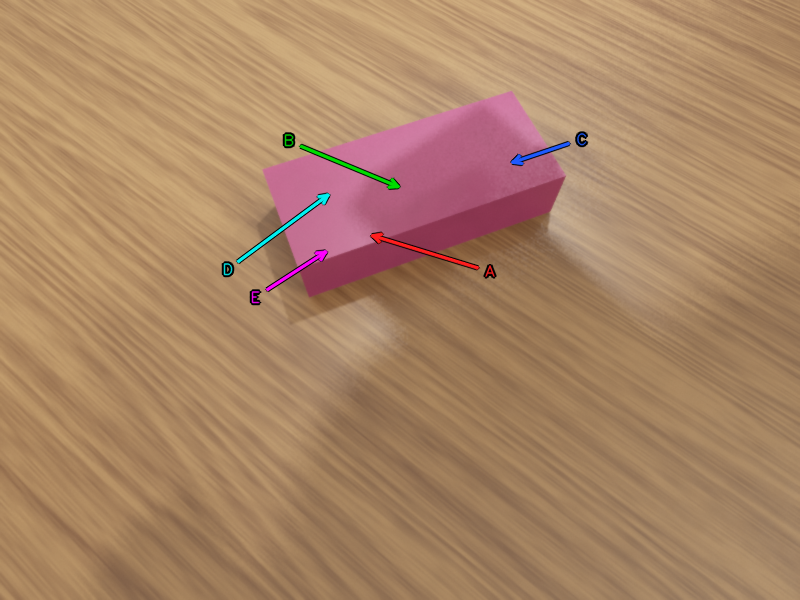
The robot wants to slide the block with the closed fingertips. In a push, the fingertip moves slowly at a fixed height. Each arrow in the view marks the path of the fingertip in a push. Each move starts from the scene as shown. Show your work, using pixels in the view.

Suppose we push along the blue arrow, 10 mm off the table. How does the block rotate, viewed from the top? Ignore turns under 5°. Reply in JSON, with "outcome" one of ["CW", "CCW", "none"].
Center of mass: (413, 191)
Path: (568, 143) to (513, 162)
The line of the push goes through the center of mass.
That leaves almost no lever to turn it.
Answer: {"outcome": "none"}

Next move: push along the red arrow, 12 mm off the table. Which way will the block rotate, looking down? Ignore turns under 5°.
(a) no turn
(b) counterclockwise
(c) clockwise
Center of mass: (413, 191)
Path: (477, 267) to (372, 235)
Looking along the push, its line passes 28 mm left of the center of mass.
Pushing on the left turns it clockwise.
Answer: c

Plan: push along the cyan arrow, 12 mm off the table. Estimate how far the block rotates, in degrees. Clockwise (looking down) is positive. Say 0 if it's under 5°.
Center of mass: (413, 191)
Path: (238, 261) to (327, 195)
Looking along the push, its line passes 28 mm left of the center of mass.
Pushing on the left turns it clockwise.
Answer: 9
